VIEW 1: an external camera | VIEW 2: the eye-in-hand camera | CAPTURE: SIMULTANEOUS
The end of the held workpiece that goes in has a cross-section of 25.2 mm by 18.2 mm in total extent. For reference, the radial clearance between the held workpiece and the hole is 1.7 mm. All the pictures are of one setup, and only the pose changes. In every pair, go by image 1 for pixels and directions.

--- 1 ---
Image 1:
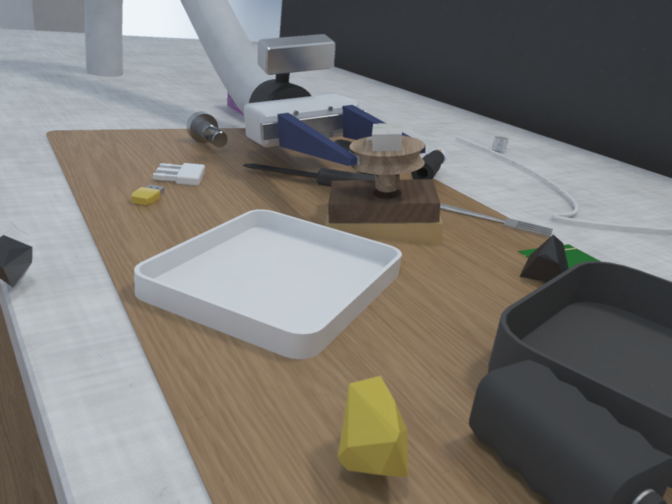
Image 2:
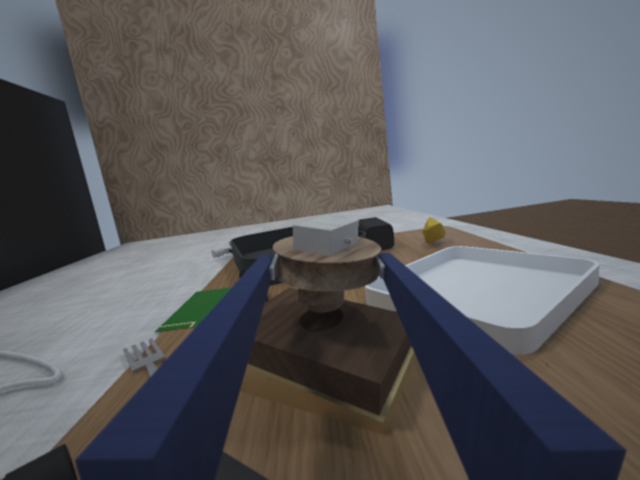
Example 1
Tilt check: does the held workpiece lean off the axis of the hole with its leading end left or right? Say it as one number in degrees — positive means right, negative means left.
1
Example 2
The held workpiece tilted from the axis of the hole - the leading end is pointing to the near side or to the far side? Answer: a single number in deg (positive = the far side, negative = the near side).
2
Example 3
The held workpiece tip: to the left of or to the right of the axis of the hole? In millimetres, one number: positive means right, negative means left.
0
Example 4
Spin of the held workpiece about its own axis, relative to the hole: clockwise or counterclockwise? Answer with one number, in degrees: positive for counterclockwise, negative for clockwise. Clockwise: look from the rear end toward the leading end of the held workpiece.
-2
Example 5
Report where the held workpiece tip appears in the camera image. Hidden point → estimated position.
[387, 186]
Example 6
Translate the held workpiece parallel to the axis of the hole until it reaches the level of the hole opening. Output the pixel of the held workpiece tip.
[387, 194]

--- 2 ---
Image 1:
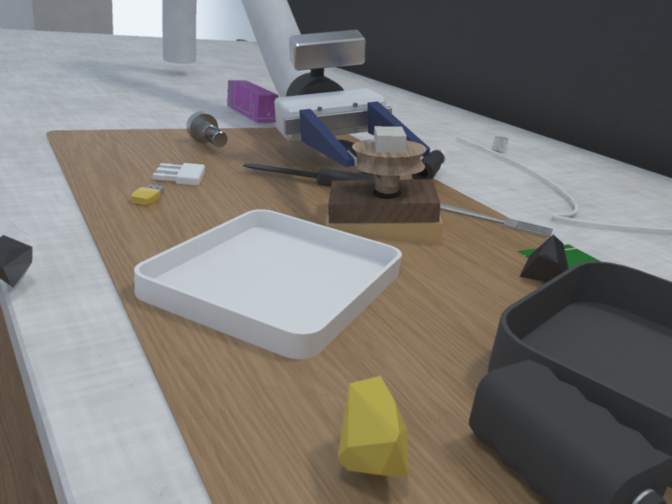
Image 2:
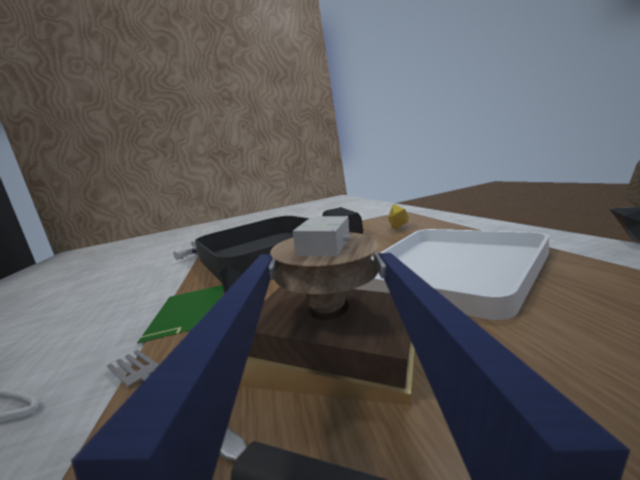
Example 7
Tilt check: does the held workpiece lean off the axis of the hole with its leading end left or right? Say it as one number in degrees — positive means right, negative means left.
-3
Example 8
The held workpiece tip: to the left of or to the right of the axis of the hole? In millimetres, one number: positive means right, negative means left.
0
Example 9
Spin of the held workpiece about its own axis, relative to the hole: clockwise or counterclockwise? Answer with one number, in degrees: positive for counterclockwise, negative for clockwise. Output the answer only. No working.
3
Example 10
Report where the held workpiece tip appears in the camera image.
[386, 188]
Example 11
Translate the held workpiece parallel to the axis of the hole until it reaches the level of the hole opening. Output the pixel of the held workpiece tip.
[386, 192]

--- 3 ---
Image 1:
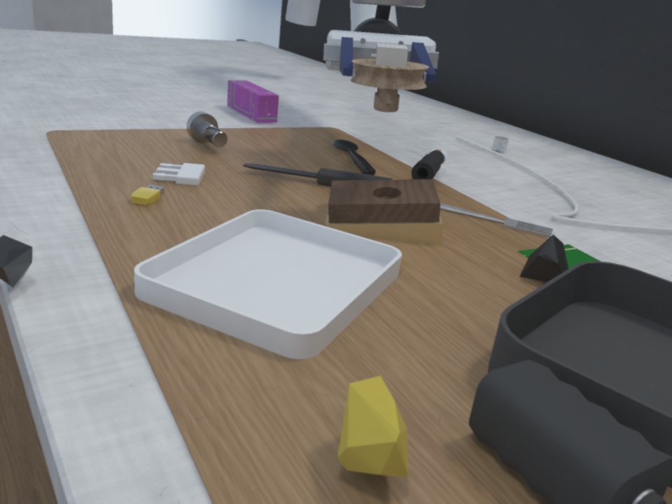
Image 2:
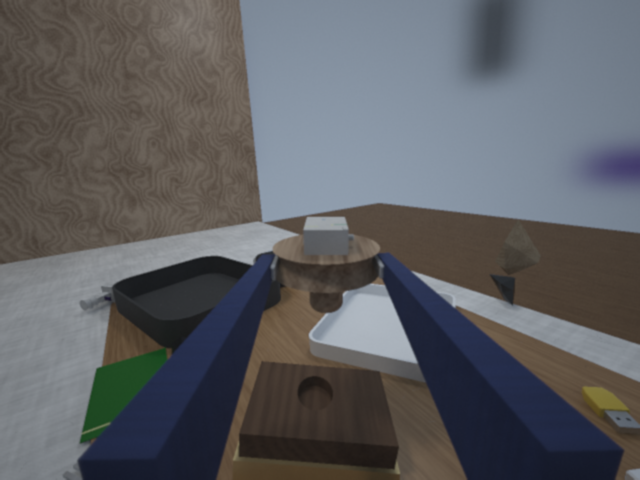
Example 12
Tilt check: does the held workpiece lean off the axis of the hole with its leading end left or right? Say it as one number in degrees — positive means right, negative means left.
-5
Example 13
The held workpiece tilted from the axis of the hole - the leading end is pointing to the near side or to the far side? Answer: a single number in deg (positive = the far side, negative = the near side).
-1
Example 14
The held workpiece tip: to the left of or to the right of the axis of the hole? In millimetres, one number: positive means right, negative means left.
-1
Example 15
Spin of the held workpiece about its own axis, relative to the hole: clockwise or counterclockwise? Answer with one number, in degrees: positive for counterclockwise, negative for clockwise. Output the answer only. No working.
0
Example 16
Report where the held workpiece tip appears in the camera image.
[385, 109]
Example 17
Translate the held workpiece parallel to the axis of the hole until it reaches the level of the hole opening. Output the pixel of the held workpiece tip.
[385, 190]

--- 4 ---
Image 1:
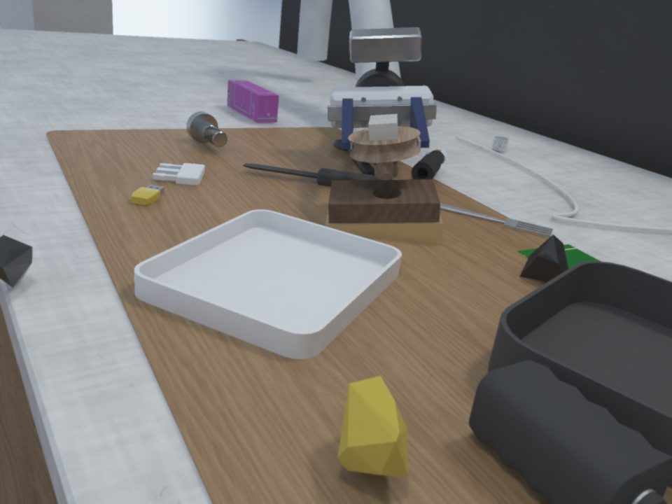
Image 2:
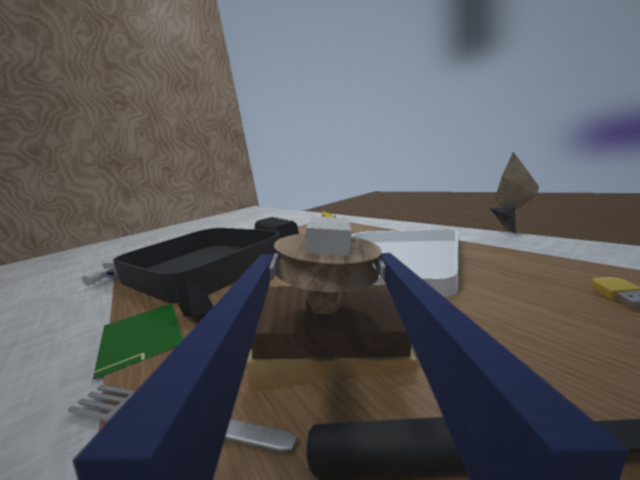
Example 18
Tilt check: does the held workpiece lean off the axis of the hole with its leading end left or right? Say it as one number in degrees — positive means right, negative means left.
3
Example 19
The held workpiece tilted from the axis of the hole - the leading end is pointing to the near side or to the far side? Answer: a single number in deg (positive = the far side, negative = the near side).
1
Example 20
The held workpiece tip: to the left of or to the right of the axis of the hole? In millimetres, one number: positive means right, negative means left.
-1
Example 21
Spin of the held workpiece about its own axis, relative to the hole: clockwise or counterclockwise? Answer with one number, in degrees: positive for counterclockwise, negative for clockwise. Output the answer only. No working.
-3
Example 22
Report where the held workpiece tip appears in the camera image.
[386, 175]
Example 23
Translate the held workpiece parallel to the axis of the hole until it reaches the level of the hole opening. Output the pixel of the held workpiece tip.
[386, 185]

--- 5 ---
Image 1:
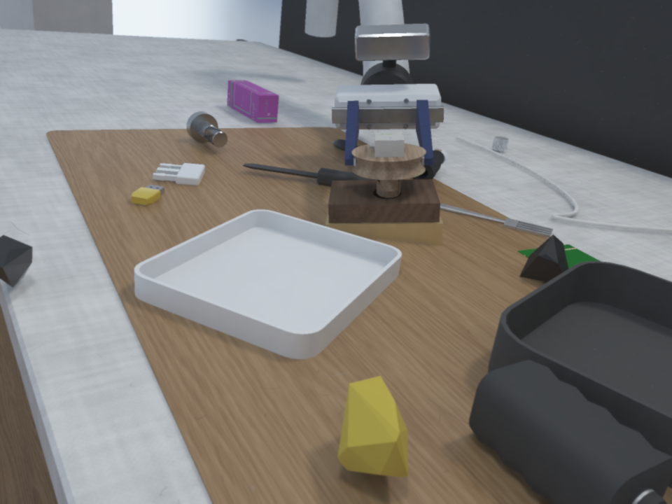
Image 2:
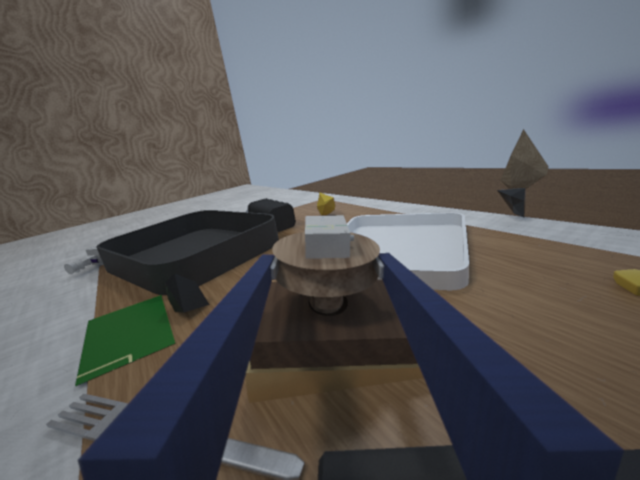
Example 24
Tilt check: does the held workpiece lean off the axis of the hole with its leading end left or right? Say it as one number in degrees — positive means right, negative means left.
0
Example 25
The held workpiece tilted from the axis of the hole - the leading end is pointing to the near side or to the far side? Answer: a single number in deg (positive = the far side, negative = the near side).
0
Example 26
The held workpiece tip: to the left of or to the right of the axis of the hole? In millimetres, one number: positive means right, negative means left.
1
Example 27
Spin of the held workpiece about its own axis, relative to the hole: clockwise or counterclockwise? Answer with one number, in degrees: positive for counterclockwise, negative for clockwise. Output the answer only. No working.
0
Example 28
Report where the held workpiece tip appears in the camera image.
[388, 192]
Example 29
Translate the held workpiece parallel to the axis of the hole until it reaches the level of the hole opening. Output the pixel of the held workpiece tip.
[388, 192]
